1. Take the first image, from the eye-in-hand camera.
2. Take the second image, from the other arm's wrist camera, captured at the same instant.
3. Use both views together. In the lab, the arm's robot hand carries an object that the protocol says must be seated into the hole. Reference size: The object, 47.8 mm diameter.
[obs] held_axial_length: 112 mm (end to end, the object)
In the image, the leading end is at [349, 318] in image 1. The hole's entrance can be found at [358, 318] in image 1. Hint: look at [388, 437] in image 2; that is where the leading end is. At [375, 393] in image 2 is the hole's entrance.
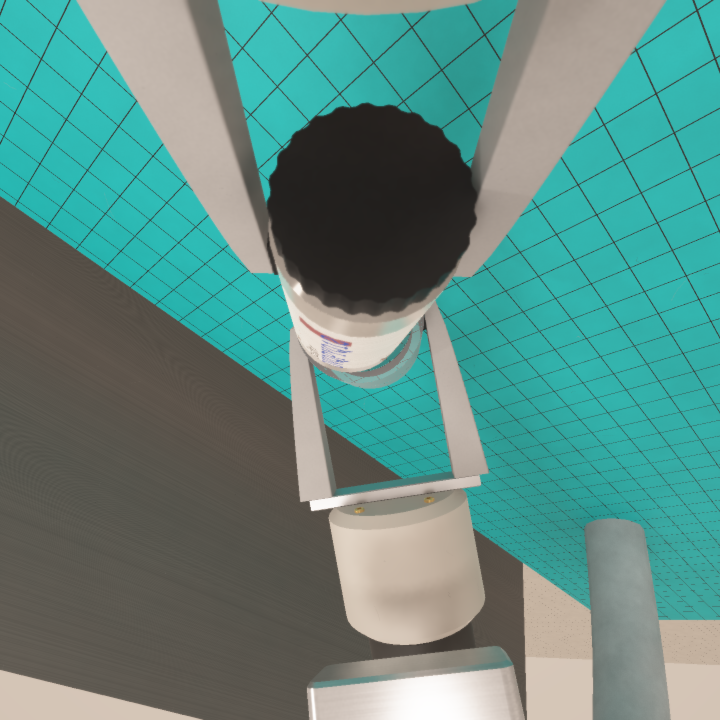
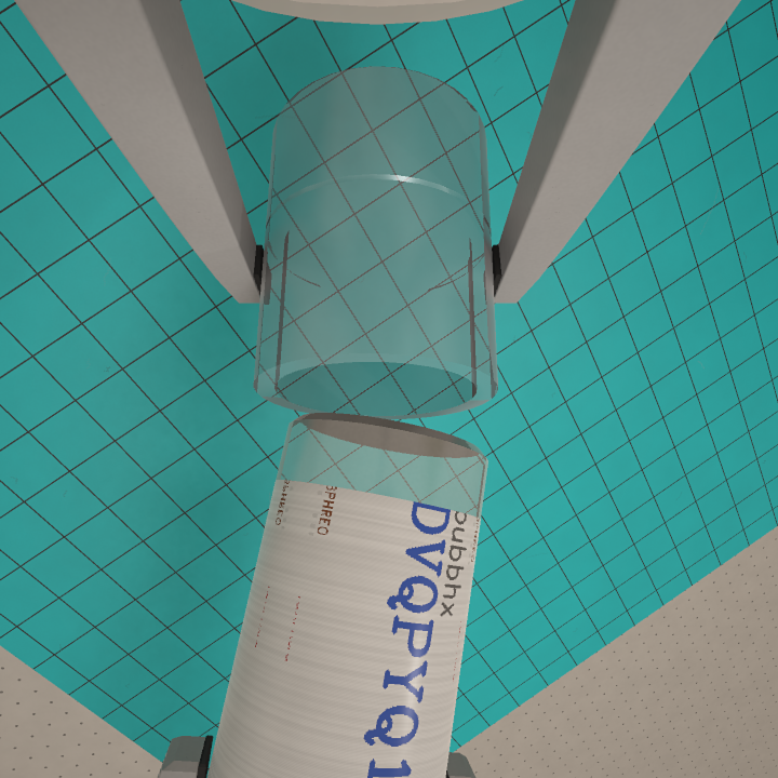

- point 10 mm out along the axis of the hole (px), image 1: [356, 314]
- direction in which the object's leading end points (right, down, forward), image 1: [-0.05, 0.14, 0.99]
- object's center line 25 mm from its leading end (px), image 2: [369, 544]
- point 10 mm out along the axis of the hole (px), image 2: [375, 433]
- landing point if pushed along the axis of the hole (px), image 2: [389, 392]
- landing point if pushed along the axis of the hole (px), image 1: [352, 322]
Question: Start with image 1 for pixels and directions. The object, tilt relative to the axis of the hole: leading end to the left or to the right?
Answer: left
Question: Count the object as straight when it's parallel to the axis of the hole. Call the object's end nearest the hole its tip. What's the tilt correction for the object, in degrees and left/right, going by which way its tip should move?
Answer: 9° right
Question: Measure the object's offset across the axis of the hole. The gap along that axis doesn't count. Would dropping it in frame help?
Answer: No
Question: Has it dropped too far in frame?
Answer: Yes
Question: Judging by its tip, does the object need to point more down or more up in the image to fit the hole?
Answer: up
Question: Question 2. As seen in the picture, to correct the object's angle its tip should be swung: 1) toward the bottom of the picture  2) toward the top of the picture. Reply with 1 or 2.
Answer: 2
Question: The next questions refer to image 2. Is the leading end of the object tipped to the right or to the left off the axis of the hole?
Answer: right
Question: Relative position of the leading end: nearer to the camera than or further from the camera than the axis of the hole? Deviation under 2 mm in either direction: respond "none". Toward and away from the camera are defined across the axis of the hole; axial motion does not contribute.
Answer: none
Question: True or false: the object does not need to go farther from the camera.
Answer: False
